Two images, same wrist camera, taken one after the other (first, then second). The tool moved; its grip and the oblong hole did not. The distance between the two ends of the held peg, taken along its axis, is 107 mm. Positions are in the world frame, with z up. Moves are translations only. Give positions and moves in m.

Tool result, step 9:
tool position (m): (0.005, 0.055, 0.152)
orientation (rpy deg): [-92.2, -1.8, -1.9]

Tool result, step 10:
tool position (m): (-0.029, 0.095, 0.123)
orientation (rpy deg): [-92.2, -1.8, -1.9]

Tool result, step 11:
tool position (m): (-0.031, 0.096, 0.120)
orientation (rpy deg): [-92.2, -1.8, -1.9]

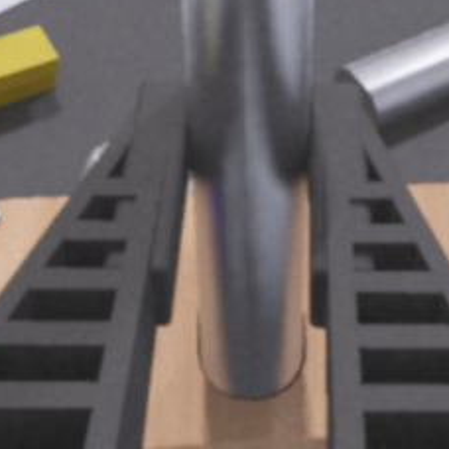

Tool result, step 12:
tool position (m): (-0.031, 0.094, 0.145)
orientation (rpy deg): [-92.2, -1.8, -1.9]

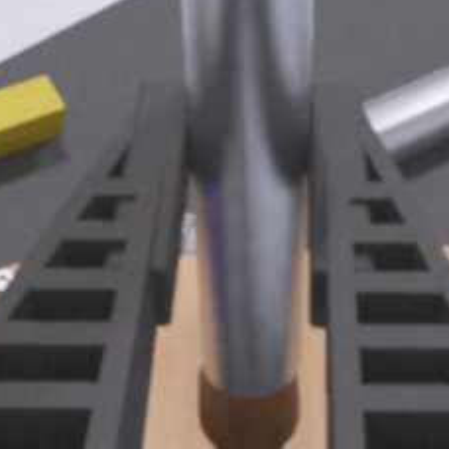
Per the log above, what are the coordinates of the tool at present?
(-0.031, 0.094, 0.145)

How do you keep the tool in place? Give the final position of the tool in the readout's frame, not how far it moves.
(-0.031, 0.094, 0.145)
